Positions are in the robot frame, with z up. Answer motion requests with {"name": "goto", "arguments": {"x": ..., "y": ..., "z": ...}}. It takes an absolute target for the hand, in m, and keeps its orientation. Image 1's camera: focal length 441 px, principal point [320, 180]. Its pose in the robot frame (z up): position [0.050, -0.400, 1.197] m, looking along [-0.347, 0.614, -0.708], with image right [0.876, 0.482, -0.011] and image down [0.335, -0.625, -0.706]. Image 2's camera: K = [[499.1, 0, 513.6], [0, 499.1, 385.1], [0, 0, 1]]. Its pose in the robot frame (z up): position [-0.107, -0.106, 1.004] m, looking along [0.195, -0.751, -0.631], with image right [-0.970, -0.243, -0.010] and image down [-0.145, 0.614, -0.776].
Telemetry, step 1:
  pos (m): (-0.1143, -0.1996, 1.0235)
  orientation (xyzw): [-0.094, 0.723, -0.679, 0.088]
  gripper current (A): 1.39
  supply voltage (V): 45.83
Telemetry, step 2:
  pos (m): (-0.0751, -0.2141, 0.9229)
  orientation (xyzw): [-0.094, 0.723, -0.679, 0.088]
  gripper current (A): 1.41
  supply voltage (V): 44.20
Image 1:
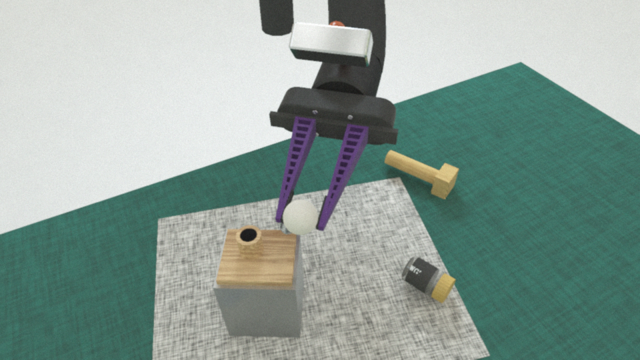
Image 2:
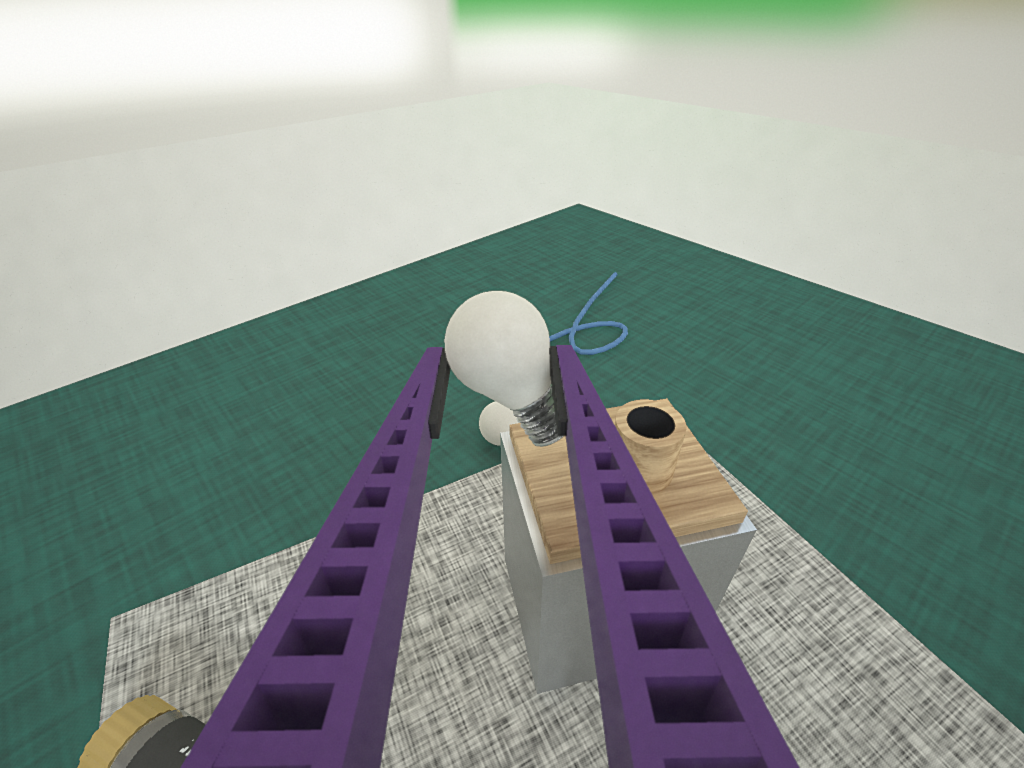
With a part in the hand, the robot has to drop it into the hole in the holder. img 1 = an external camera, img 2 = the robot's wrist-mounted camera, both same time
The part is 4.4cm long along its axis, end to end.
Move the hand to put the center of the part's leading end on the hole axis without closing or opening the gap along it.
{"name": "goto", "arguments": {"x": -0.1028, "y": -0.2327, "z": 0.9229}}

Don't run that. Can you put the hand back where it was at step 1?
{"name": "goto", "arguments": {"x": -0.1143, "y": -0.1996, "z": 1.0235}}

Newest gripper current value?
1.41 A
